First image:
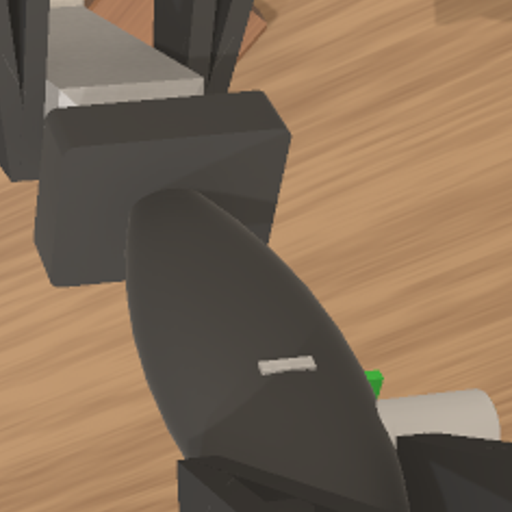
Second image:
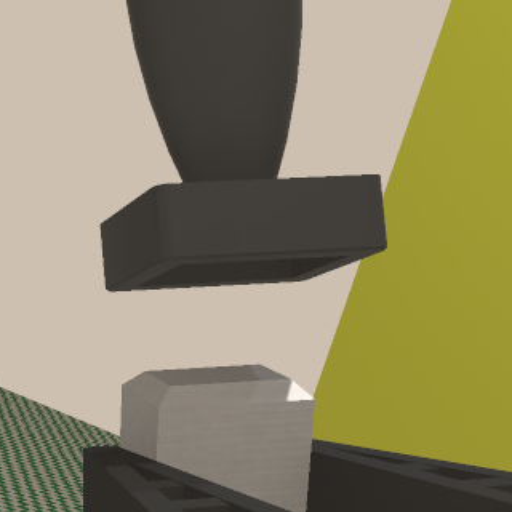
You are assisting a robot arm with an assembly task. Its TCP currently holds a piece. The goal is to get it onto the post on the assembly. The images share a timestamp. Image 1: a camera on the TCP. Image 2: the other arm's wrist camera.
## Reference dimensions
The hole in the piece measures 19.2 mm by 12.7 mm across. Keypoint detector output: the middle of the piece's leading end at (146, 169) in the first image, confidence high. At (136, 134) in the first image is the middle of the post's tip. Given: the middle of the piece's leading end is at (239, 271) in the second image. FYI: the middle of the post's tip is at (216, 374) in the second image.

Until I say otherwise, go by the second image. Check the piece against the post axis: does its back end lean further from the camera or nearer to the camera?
Further

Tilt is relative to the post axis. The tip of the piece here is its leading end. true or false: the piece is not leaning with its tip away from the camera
true

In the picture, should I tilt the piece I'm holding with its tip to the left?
Yes

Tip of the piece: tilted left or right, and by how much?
Right by 8°

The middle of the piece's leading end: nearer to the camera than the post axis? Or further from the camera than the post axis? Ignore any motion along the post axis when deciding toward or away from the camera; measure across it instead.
Further

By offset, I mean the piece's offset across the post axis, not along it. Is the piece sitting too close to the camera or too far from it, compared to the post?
Too far

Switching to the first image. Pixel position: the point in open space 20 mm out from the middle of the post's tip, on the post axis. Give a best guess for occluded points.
(192, 178)

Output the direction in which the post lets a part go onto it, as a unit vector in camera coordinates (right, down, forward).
[-0.16, -0.39, 0.91]

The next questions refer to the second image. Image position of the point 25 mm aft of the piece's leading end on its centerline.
(219, 55)

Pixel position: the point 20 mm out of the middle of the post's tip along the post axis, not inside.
(226, 198)

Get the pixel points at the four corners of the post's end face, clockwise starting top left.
(145, 371), (259, 364), (290, 378), (170, 386)

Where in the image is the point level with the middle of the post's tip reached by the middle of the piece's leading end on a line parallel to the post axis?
(232, 371)

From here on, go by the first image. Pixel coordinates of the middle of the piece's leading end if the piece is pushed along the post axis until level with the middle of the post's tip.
(116, 144)

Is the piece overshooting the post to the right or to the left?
left

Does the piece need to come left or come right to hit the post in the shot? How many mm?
Right, 2.4 mm
